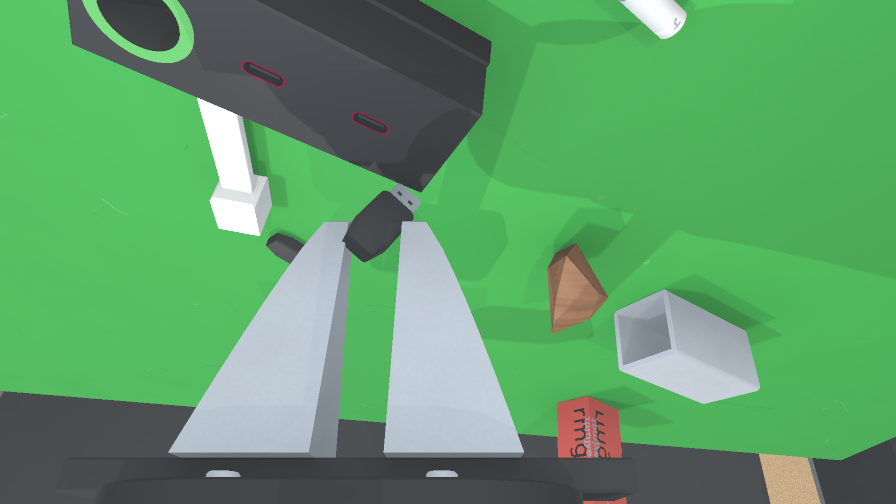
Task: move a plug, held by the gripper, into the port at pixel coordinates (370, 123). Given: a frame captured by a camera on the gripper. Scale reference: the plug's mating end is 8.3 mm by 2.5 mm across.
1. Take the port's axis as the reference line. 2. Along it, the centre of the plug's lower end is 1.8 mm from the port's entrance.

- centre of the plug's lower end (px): [409, 194]
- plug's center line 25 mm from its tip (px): [356, 248]
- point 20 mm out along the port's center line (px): [353, 186]
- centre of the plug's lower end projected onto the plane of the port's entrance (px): [410, 189]
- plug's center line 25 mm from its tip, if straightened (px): [394, 271]
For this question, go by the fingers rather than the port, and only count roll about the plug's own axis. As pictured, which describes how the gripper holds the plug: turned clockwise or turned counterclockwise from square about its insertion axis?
It's held turned clockwise from square.
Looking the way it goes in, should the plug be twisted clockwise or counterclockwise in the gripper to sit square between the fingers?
It should be twisted counterclockwise in the gripper.
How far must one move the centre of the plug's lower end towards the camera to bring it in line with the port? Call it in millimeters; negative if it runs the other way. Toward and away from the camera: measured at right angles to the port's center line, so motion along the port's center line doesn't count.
20
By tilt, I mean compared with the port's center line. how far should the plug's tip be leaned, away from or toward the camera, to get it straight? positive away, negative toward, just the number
-8°
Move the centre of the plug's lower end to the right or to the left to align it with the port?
left
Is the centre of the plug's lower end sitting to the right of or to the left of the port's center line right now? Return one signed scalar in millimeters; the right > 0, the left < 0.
13
